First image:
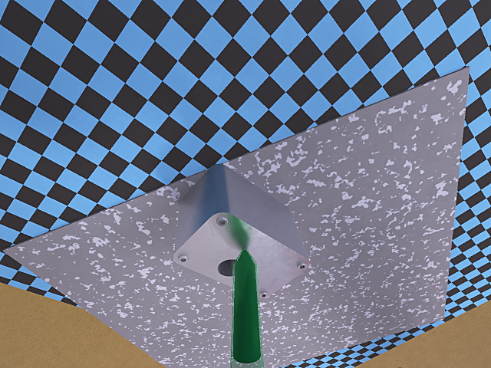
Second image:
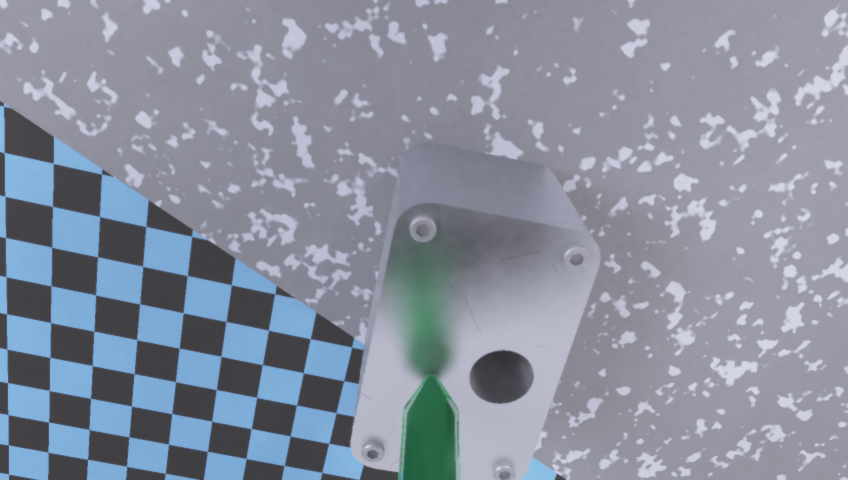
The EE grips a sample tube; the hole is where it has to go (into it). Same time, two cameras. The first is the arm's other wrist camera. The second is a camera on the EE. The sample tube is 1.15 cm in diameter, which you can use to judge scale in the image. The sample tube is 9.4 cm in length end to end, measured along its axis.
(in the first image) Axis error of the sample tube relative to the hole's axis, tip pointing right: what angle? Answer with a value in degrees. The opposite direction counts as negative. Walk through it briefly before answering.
Tip at (244, 250)
50 mm back along its center line: (246, 348)
If it were straight, that would be at (259, 353)
The difference has a component of 12.6 px left
At about 2.75 px/mm, that's 12.6 / 2.75 = 4.6 mm
Its tail end leans asin(4.6 / 50) = 5° that way, so its tip points right
Answer: 5
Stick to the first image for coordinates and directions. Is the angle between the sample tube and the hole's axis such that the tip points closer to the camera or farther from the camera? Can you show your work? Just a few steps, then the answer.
If it were straight, the sample tube would be seen about 49° from end-on
It's seen about 43° from end-on
Its tail end leans 49 - 43 = 6° closer to the camera, so its tip points farther from the camera
Answer: Farther
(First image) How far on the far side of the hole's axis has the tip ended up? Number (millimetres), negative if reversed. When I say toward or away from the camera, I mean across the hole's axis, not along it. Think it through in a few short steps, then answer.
The first image: tip at (244, 250), hole at (230, 268)
The second image: tip at (431, 378), hole at (501, 377)
Let g be the gap along the axis, d the offset away from the first image's camera, and s the offset to the right in the first image
s ≈ 8.4 mm
In the first image it looks -7.8 mm out along the axis: 0.78 g + 0.62 d - 0.02 s = -7.8
In the second image it looks -15.0 mm across the axis (right is positive): 0.93 d - 0.37 s = -15.0
Solving: g = 0.4 mm, d = -12.8 mm
Answer: -12.8
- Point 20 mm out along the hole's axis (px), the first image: (233, 301)
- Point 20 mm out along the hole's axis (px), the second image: (513, 440)
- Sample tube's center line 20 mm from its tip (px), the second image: (430, 452)
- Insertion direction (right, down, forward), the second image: [0.00, -0.40, 0.92]
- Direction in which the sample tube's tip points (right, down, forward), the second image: [0.03, -0.52, 0.85]
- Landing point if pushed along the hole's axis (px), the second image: (431, 377)
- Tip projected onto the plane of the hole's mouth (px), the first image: (244, 250)
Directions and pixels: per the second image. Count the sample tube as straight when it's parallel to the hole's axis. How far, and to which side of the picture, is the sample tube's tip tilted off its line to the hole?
3° to the right
